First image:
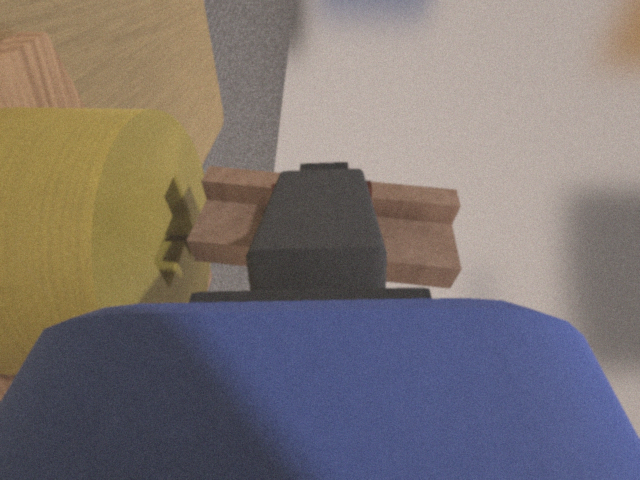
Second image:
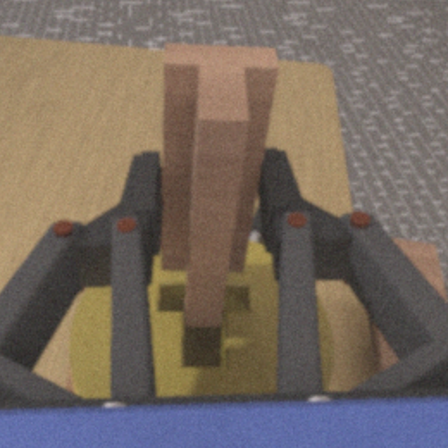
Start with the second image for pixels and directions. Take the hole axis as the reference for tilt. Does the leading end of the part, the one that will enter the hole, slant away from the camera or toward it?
away
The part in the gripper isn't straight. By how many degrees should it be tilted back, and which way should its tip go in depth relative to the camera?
6.1°, tip toward the camera
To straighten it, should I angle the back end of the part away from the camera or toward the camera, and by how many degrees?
Away from the camera, 6.1 degrees
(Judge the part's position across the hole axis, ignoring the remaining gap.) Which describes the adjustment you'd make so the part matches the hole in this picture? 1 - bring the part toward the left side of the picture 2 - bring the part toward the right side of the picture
2
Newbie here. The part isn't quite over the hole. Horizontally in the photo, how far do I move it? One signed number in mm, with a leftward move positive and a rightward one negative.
-1.4 mm
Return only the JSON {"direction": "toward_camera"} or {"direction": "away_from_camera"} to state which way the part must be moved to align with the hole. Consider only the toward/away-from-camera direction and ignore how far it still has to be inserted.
{"direction": "toward_camera"}
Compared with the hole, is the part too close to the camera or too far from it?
Too far
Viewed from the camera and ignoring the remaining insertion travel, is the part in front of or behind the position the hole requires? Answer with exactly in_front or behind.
behind
